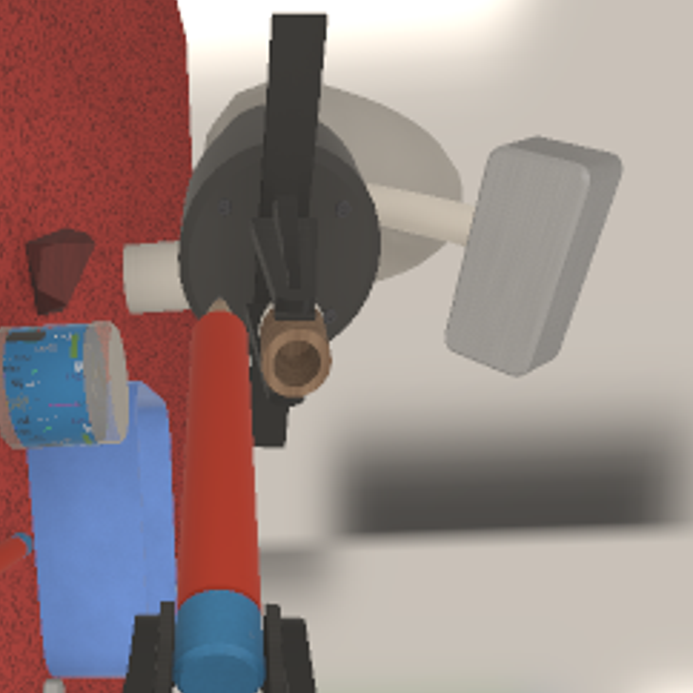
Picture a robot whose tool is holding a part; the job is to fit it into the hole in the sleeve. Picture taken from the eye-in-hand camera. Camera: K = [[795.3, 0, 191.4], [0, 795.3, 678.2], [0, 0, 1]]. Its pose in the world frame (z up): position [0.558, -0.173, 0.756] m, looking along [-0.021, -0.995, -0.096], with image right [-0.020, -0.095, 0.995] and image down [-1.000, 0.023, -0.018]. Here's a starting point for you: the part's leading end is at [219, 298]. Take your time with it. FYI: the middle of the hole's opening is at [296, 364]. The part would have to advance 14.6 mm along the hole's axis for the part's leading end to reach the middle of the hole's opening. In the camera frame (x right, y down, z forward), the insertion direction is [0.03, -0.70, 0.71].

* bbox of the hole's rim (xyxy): [272, 340, 320, 387]
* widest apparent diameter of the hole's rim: 49 px
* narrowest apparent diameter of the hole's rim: 45 px
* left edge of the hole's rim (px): [272, 366]
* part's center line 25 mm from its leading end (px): [219, 345]
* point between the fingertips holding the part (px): [218, 629]
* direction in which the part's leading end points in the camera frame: [0.02, -0.74, 0.68]
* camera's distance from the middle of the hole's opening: 23.3 cm
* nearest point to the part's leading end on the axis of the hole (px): [300, 387]
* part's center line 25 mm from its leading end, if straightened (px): [218, 340]
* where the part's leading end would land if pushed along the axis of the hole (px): [219, 277]
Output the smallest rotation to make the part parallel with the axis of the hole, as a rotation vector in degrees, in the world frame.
[0, 0, -3]
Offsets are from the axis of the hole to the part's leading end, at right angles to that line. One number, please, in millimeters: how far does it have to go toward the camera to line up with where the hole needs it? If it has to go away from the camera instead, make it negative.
-24 mm
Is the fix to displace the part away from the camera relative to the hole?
Yes
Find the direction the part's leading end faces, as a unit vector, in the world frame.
[0.72, -0.69, -0.03]
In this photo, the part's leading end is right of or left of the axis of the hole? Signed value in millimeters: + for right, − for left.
-18
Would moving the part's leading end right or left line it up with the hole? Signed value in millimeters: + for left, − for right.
-18
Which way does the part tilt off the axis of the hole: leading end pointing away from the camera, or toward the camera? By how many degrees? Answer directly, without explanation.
3° toward
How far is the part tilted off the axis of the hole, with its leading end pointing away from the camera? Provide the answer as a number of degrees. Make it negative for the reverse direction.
-3
